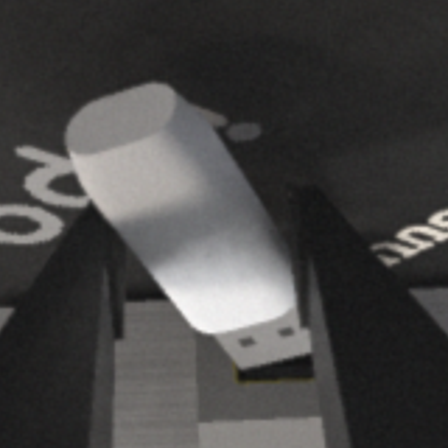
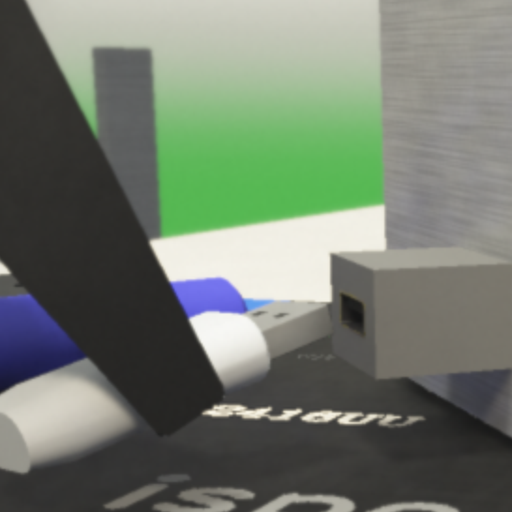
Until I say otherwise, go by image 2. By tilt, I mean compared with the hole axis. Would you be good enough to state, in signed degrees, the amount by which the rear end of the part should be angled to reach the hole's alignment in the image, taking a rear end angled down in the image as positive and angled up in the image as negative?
-16.0°

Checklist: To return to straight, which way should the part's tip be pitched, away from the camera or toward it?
The tip should be pitched 20.5° toward the camera.

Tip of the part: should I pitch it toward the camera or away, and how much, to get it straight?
Toward, 20.5°
